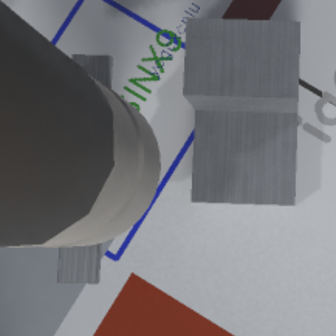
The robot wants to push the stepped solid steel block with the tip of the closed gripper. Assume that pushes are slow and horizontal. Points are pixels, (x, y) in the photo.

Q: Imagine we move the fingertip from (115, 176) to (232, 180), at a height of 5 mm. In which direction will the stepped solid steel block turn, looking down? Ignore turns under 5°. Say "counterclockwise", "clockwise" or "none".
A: counterclockwise
